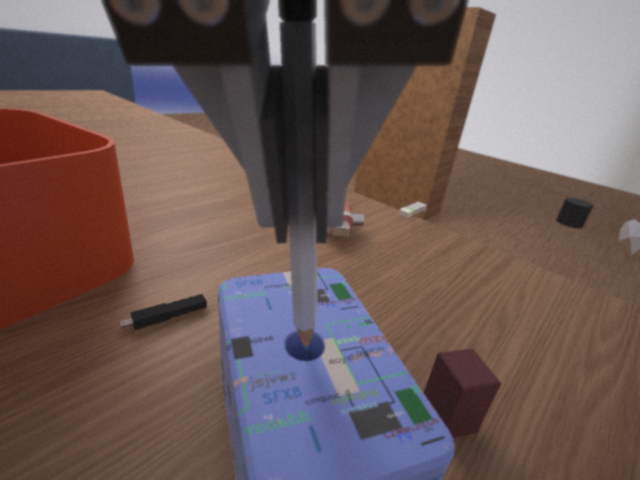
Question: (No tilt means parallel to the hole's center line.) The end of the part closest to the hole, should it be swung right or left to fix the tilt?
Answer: It should be swung left.
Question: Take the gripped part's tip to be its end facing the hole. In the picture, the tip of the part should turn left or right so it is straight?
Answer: left
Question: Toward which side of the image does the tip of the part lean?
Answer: Right
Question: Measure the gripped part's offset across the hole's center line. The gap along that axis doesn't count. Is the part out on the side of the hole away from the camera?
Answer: No
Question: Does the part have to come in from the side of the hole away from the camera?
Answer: No
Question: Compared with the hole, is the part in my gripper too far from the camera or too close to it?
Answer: It's too close to the camera.
